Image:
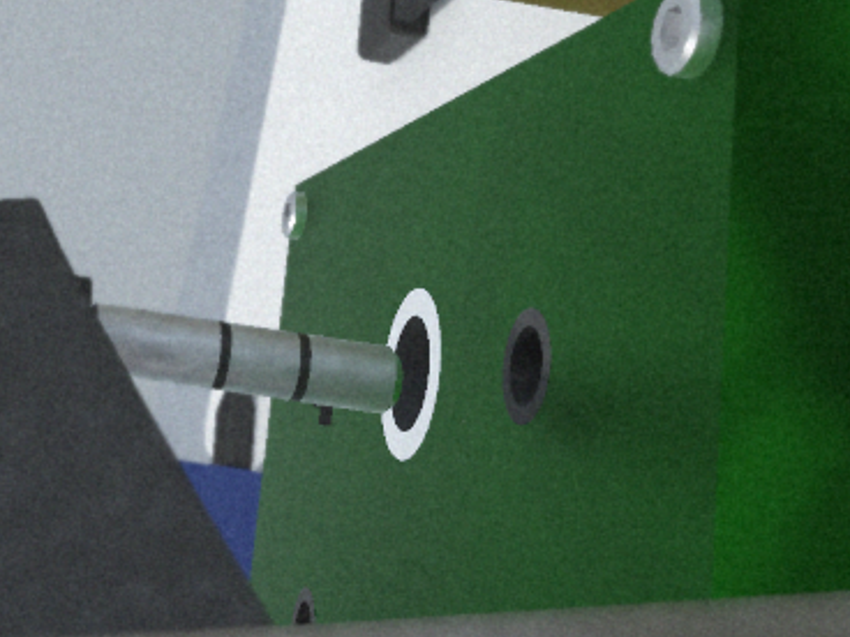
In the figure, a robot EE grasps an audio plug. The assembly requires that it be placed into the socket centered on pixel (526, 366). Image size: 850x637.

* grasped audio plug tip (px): [394, 381]
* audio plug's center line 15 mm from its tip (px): [239, 358]
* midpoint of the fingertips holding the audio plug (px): [4, 308]
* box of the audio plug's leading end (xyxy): [387, 357, 402, 404]
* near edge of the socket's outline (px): [542, 368]
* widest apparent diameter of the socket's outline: 81 px
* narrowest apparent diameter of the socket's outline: 32 px
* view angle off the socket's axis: 68°
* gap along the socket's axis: 8 mm
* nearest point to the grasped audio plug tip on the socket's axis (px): [440, 352]
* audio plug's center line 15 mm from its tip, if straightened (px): [239, 356]
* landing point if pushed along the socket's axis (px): [474, 393]
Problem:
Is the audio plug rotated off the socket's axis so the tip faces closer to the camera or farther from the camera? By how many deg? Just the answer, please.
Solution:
0°
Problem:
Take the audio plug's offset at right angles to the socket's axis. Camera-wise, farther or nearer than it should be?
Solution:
Farther
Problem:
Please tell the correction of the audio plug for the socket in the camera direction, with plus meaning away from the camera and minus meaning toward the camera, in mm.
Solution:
-11 mm
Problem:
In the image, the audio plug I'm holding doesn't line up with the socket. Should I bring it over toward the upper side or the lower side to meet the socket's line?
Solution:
upper
